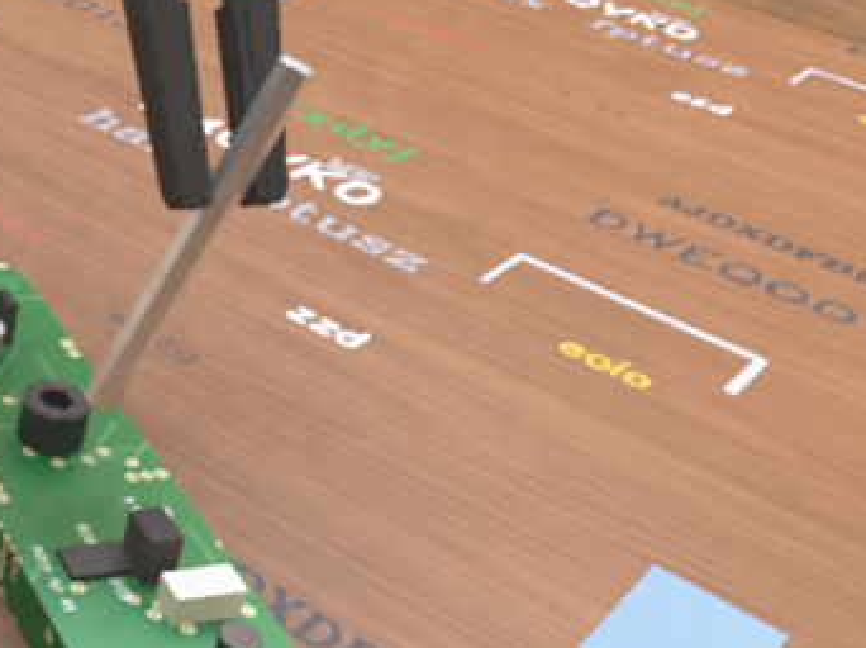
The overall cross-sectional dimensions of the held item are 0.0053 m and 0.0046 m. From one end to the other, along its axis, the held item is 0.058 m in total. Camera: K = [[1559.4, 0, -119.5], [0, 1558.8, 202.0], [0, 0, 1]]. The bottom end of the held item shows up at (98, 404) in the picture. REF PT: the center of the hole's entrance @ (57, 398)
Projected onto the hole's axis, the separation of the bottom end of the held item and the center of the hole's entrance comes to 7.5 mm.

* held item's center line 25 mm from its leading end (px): (180, 265)
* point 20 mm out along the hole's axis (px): (79, 288)
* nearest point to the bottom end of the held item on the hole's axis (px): (65, 358)
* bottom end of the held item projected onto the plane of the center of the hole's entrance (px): (89, 445)
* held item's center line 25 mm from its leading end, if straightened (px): (129, 257)
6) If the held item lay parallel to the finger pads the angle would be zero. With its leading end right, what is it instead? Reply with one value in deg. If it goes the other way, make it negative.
-19
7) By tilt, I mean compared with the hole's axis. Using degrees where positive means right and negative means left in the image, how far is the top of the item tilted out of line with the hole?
17°
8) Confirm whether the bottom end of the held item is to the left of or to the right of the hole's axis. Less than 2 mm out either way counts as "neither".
right
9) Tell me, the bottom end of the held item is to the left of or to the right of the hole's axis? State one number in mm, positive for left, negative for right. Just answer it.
-6.2
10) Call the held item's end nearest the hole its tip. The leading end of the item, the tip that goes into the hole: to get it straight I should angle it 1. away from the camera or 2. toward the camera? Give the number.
1
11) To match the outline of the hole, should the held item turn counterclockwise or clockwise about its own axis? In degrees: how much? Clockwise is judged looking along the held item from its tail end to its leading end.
Hard to tell from this view: probably between 9° clockwise and 23° counterclockwise. A closer look or another angle would help.
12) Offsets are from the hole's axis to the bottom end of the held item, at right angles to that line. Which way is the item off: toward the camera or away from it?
Toward the camera, 10.8 mm.
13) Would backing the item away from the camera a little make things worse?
No
